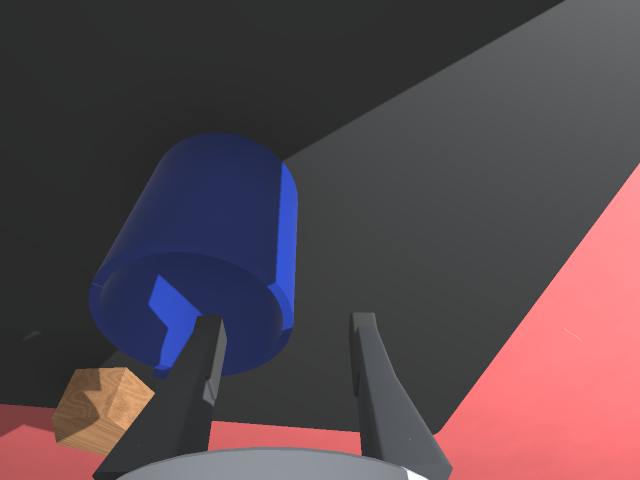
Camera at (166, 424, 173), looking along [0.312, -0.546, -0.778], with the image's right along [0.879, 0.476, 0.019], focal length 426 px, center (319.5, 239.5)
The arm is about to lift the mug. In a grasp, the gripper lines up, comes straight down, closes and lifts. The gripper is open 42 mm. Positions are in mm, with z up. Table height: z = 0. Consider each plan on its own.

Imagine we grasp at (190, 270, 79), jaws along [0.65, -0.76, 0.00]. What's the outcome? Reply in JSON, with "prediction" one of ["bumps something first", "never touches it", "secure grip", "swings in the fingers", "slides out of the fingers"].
{"prediction": "never touches it"}

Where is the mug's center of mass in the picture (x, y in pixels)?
(211, 251)

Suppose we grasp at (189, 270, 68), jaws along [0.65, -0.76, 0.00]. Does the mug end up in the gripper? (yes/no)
yes

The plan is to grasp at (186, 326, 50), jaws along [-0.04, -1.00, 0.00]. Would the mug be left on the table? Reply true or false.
false

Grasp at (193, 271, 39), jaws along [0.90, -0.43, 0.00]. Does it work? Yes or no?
No

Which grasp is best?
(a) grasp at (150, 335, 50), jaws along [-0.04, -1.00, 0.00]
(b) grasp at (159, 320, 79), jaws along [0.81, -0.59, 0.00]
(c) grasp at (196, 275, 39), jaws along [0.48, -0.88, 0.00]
(c)
